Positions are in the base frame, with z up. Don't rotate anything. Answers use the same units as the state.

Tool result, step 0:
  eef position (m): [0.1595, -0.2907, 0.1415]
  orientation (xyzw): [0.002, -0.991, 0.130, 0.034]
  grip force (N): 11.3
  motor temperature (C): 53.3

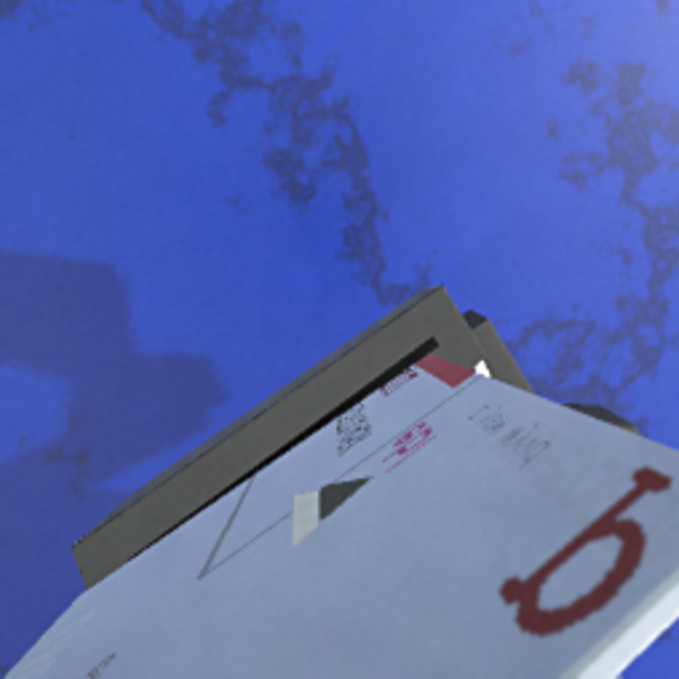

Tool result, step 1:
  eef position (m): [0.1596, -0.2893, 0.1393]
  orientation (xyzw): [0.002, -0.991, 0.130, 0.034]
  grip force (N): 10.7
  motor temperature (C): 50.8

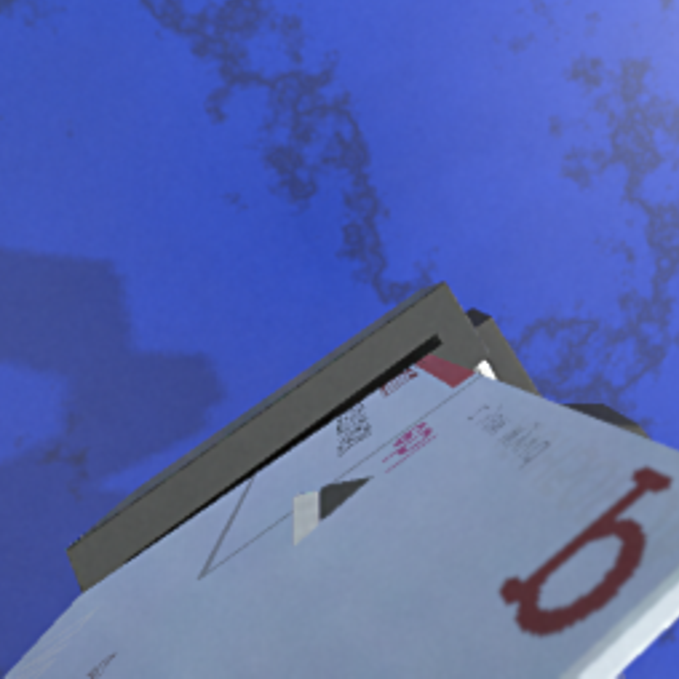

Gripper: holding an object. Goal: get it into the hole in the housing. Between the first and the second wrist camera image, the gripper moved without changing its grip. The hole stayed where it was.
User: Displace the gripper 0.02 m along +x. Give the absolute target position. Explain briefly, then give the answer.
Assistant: Now at [0.1596, -0.2893, 0.1393]
Move by [0.0200, 0.0000, 0.0000]
x: 0.1596 + 0.0200 = 0.1796
y: -0.2893 + 0.0000 = -0.2893
z: 0.1393 + 0.0000 = 0.1393
Final answer: [0.1796, -0.2893, 0.1393]
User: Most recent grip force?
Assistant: 10.7 N
